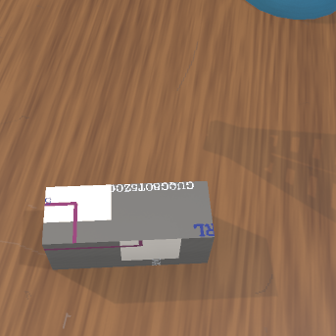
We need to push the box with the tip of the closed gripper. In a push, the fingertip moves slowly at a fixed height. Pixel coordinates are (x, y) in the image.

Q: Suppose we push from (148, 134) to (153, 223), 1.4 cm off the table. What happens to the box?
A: It slides, and turns clockwise by about 40° (seen from above).

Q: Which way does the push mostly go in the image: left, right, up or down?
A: down
